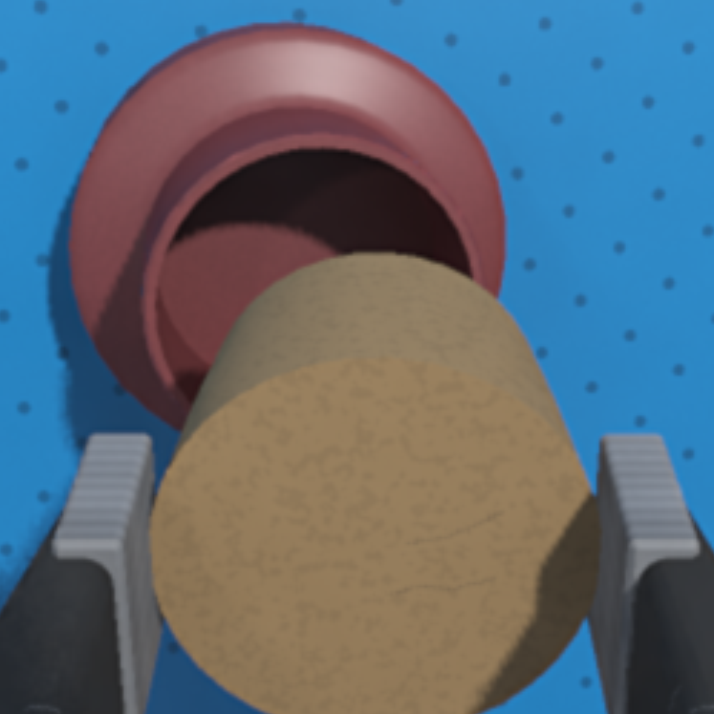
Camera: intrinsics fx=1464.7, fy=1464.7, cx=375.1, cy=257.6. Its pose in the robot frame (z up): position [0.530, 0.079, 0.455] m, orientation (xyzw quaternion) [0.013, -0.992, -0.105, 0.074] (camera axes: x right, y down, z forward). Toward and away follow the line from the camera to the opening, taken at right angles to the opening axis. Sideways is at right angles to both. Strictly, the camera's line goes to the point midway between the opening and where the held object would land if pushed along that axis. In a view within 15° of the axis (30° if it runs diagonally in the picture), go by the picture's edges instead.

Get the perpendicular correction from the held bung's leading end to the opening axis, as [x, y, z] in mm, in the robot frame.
[3.6, -4.5, 0.0]
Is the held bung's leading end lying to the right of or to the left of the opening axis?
Right
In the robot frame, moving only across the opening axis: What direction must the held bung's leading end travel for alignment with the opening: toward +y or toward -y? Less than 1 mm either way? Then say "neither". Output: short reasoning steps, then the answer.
Move to the right ≈ -1.2 mm, along [-0.90, -0.43, 0.00]
Move further from the camera ≈ -5.6 mm, along [-0.43, 0.90, 0.00]
y: -1.2 × -0.43 + -5.6 × 0.9 = -4.5 mm
=> -y
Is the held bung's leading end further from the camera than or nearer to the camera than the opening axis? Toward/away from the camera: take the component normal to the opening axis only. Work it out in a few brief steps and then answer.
Leading end at [375, 403], opening at [317, 306]
Gap along the axis ≈ 19.7 mm
Pushed straight in, it lands at [349, 347]
Its miss has a component of 50.7 px further from the camera
Scale that way ≈ 8.99 px/mm
Offset = 50.7 / 8.99 = 5.6 mm
=> Further
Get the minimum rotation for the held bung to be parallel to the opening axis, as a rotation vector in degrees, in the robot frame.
[12, -8, 0]
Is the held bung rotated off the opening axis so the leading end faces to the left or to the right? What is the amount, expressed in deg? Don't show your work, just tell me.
12 degrees right
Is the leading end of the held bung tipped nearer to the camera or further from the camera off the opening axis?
Nearer
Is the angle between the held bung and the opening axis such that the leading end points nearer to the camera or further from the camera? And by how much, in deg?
8 degrees nearer
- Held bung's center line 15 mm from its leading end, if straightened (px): [401, 458]
